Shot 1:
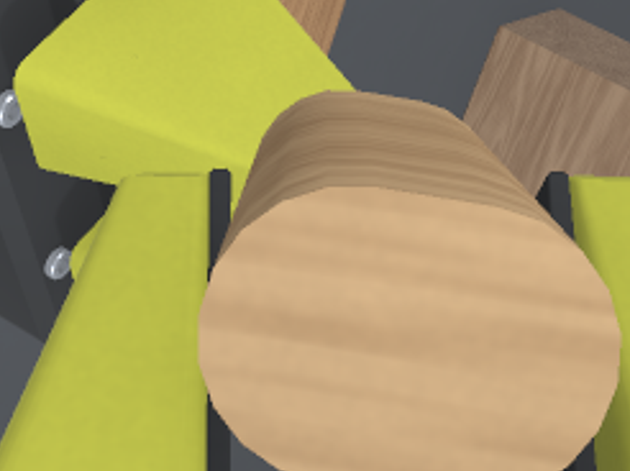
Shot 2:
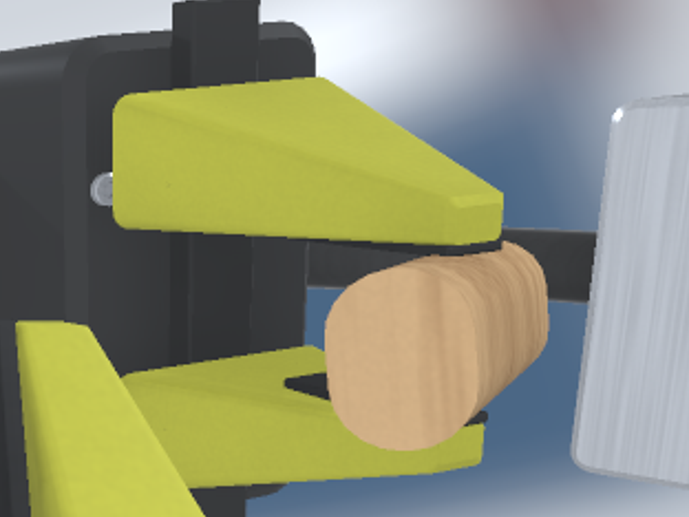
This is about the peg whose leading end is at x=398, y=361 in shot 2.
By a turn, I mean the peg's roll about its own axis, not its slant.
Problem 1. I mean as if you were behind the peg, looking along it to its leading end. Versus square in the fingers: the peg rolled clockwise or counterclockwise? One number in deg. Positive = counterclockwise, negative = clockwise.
-8

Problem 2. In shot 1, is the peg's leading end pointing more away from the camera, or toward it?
Away

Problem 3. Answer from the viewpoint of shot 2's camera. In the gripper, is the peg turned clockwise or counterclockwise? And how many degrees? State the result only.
Counterclockwise, 8°

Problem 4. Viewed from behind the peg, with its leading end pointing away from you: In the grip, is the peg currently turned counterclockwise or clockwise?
Clockwise
